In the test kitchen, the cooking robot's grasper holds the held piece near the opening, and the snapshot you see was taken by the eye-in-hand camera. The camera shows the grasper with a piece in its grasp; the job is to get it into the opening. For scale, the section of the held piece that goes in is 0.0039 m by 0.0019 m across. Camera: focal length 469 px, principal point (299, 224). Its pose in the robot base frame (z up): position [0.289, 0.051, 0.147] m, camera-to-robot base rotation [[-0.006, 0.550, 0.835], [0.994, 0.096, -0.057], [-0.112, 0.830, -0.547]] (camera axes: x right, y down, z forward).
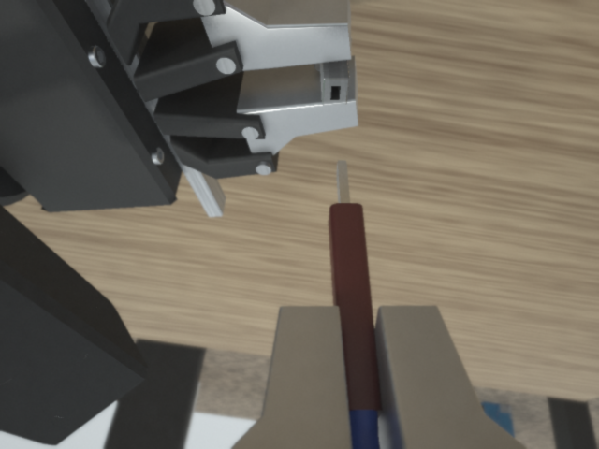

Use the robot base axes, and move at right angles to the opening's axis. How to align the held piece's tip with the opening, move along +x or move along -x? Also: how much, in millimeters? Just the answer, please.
0 mm
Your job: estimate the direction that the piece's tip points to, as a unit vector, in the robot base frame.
[0.02, -0.12, -0.99]
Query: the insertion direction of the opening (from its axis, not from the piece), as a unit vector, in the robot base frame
[0.02, -0.12, -0.99]
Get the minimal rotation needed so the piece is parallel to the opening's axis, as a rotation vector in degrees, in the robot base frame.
[0, 0, 0]
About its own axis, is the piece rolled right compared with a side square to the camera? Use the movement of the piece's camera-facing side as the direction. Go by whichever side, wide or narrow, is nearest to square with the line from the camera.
yes
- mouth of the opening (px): (335, 93)
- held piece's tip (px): (341, 165)
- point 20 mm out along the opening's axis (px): (340, 153)
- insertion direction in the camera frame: [-0.01, -0.82, 0.57]
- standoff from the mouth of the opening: 23 mm
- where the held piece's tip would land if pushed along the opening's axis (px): (335, 93)
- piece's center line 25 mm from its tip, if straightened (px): (349, 266)
